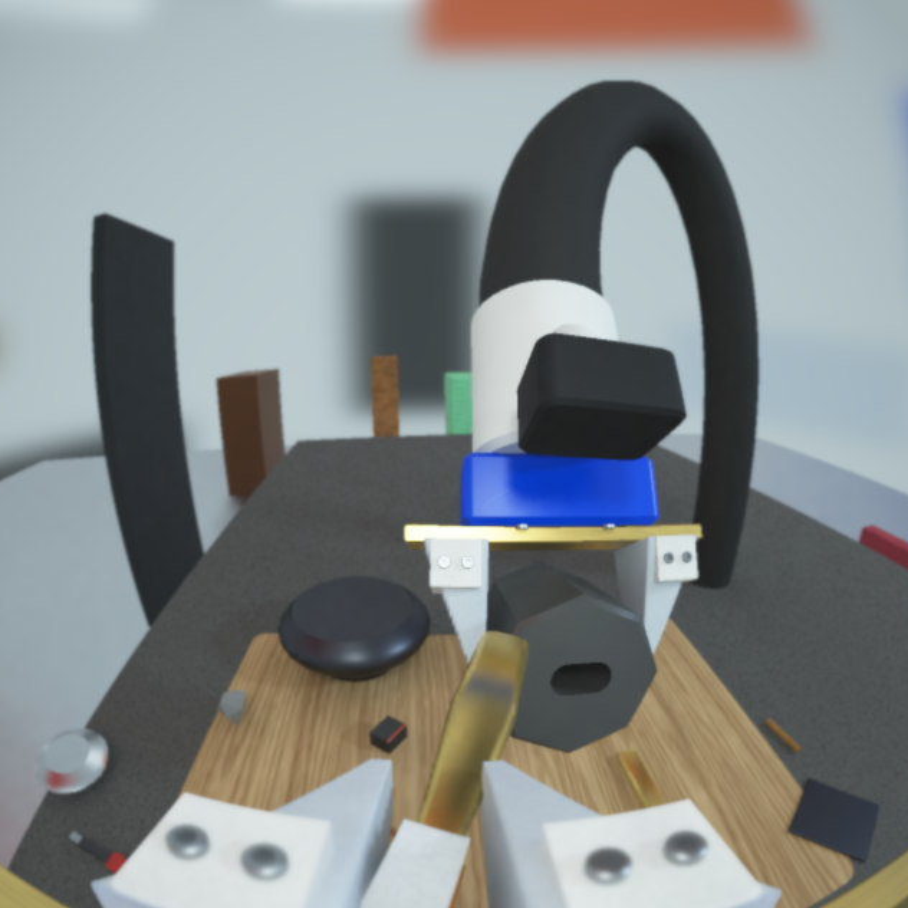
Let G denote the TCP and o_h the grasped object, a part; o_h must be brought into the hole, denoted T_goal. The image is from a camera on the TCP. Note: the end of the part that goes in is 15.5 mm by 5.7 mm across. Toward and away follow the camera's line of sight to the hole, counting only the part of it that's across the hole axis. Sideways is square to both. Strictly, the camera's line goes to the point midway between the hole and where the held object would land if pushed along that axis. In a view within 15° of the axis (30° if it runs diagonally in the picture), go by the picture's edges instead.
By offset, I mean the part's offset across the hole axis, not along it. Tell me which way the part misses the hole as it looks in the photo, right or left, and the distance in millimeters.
Left, 14.1 millimeters

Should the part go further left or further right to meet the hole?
right

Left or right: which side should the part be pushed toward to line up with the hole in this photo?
right

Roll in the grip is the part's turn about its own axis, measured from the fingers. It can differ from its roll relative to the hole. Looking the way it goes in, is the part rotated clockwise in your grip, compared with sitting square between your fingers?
Yes

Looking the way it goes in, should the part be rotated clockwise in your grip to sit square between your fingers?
No

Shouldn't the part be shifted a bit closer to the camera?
No

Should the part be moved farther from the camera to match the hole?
Yes

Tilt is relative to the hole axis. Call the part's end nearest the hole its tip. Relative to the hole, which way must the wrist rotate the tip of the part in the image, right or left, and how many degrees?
Left, 15 degrees

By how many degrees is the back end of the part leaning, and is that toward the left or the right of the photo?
15°, toward the left.

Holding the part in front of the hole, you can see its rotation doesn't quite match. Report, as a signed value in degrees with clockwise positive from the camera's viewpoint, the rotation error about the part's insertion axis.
+10 degrees

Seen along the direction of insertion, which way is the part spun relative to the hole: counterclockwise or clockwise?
It's spun clockwise.
